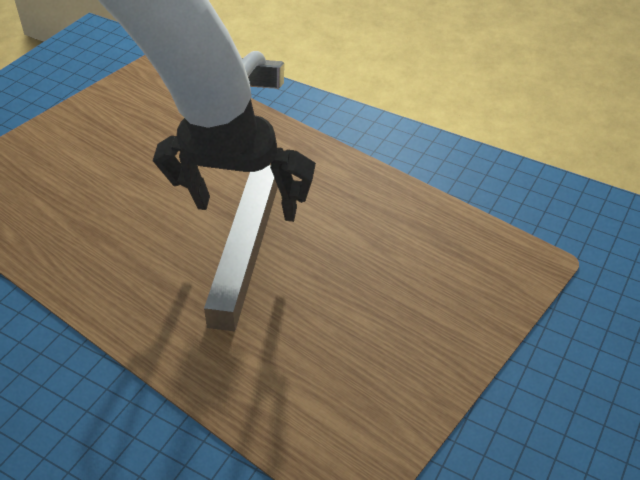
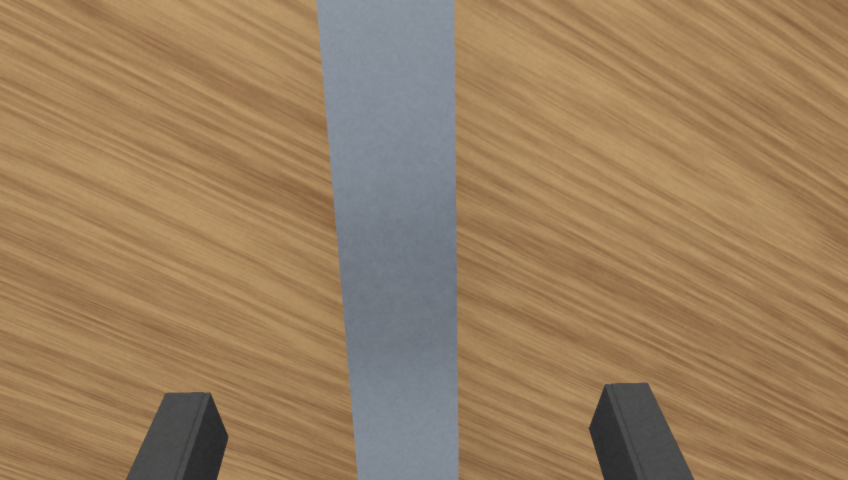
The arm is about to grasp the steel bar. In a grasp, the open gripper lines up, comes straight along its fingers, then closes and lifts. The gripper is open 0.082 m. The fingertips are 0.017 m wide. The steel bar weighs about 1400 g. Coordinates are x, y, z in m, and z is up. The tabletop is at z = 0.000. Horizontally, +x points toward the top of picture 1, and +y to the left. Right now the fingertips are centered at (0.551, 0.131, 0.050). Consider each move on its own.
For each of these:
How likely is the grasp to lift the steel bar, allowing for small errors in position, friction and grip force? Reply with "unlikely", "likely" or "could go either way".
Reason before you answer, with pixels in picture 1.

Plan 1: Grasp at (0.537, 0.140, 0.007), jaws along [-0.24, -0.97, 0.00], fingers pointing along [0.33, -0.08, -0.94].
Open fingertips: (202, 240) and (277, 253)
Their height above the table: 0.007 m
Way in: clear.
The fingers overlap it by 0.026 m from their tips.
Width at the pads: 0.028 m
Once gripped, the pads press on it head-on.
Weight: about 1400 g
Center of mass: (244, 240)
The pads can hold that.
Answer: likely

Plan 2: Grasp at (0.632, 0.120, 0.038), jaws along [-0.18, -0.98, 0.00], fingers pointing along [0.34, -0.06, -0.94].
Open fingertips: (226, 161) and (299, 170)
Their height above the table: 0.038 m
Way in: clear.
Between the pads: nothing. They close 0.007 m short of it.
Answer: unlikely

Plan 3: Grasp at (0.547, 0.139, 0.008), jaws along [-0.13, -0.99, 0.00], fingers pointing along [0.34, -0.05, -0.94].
Open fingertips: (203, 235) and (279, 243)
Their height above the table: 0.008 m
Way in: clear.
The fingers overlap it by 0.026 m from their tips.
Width at the pads: 0.028 m
Once gripped, the pads press on it head-on.
Weight: about 1400 g
Center of mass: (244, 240)
The pads can hold that.
Answer: likely
